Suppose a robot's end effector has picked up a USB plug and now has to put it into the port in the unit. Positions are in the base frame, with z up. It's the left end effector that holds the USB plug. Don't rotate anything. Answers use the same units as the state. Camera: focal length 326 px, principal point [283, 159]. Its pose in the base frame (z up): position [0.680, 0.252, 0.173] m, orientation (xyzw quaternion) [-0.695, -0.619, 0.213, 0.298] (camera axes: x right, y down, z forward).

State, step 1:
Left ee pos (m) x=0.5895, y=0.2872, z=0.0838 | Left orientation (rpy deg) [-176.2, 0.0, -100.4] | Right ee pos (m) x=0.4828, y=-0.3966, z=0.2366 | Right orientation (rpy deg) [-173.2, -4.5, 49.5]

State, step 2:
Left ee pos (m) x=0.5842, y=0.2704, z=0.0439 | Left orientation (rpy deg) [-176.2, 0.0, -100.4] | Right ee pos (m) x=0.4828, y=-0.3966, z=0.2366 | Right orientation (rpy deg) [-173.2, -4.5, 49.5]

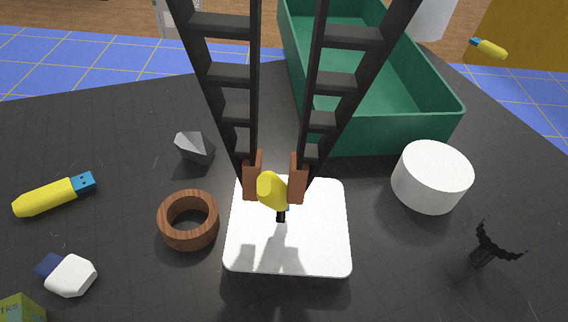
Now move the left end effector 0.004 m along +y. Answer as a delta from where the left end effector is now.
x=0.0000, y=0.0040, z=0.0000

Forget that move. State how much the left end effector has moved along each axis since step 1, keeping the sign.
x=-0.0053, y=-0.0168, z=-0.0399

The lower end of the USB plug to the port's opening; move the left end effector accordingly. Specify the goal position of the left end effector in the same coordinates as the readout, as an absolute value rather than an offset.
x=0.5846, y=0.2687, z=0.0321

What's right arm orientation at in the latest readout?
[-173.2, -4.5, 49.5]
